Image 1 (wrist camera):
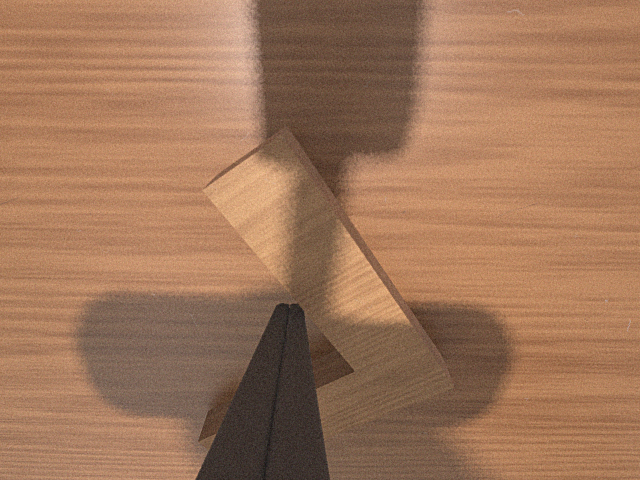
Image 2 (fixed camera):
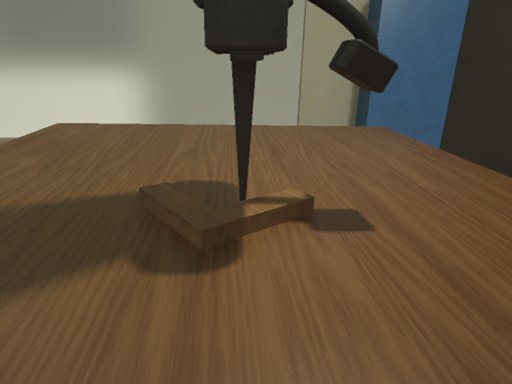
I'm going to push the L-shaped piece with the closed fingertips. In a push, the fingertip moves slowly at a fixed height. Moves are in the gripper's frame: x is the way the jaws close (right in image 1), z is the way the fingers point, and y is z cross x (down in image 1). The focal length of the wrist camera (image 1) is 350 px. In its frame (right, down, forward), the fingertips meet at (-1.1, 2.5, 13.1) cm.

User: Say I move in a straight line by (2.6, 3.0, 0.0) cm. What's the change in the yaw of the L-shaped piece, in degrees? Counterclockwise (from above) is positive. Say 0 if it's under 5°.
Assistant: 0
